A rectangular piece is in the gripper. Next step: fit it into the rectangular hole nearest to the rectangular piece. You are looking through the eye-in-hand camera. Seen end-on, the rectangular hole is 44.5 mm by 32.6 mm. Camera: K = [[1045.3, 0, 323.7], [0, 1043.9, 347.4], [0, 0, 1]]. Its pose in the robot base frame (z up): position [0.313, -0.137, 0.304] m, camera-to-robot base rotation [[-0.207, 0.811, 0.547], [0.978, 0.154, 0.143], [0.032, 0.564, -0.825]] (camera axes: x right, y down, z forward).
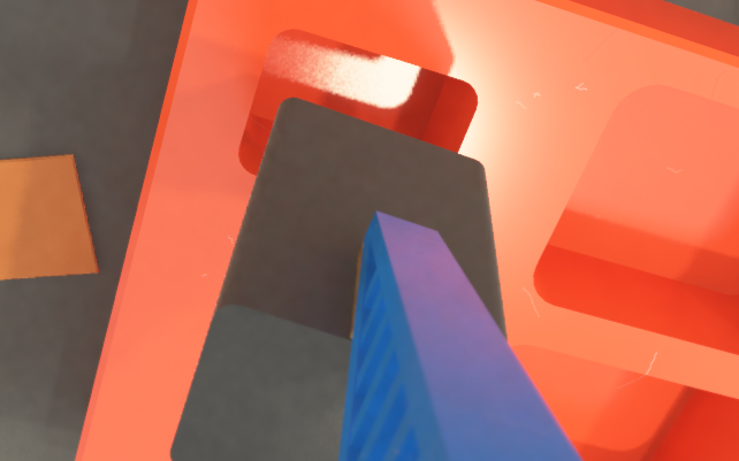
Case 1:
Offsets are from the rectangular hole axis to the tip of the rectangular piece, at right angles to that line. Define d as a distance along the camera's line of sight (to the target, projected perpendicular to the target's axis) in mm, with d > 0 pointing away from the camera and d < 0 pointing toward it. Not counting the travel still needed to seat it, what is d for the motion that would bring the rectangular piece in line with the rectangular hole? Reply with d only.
-2
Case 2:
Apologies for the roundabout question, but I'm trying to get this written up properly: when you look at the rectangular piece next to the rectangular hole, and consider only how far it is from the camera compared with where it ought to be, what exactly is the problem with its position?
It's too far from the camera
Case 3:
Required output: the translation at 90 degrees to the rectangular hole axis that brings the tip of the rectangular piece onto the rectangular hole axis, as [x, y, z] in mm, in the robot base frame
[-2.5, -0.1, 0.0]
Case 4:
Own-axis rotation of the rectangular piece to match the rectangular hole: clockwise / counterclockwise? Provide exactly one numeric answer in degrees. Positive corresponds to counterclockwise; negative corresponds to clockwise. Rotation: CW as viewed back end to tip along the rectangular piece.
+0.4
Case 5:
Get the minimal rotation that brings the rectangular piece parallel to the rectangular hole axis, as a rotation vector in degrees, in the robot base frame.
[-6, 0, 0]
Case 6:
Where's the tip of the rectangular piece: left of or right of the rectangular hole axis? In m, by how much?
0.001 m left
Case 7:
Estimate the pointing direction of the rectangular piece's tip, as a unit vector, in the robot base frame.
[0.00, 0.11, -0.99]
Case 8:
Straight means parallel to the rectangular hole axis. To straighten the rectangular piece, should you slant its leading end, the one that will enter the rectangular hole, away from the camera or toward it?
toward
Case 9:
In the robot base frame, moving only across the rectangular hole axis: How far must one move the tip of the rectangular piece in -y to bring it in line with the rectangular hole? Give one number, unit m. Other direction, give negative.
0.000
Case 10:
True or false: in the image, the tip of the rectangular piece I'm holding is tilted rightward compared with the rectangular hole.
True
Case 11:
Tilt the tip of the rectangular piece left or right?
Left
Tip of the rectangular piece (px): (362, 195)
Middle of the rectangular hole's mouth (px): (356, 129)
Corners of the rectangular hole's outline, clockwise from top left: (276, 22), (485, 87), (428, 223), (232, 169)
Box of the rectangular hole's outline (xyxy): [232, 22, 485, 223]
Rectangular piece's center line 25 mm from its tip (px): (355, 258)
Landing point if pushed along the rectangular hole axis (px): (354, 140)
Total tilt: 6.2°
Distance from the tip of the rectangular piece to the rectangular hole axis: 0.003 m
